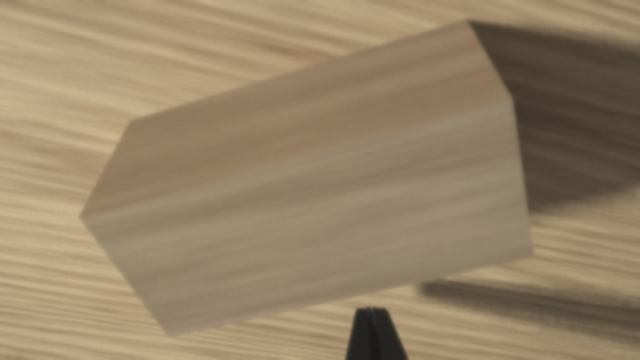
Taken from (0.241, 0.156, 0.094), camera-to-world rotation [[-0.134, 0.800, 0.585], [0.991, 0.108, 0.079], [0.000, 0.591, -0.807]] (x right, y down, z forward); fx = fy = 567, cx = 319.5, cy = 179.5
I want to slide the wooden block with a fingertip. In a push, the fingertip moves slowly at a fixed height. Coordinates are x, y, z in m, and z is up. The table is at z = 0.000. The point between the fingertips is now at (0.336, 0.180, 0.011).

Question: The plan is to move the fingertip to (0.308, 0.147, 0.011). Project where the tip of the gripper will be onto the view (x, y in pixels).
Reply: (220, 200)

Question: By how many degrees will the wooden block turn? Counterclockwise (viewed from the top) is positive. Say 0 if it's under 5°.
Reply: -30
